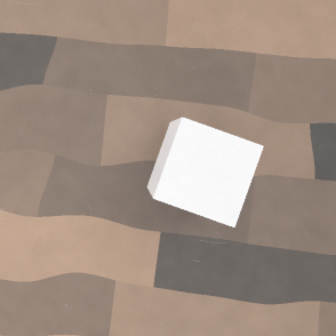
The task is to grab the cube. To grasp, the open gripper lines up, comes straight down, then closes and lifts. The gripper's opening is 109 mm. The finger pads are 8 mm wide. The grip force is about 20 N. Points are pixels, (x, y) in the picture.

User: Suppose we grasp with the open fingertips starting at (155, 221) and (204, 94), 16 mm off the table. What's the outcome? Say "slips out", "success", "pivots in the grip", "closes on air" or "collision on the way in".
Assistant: success
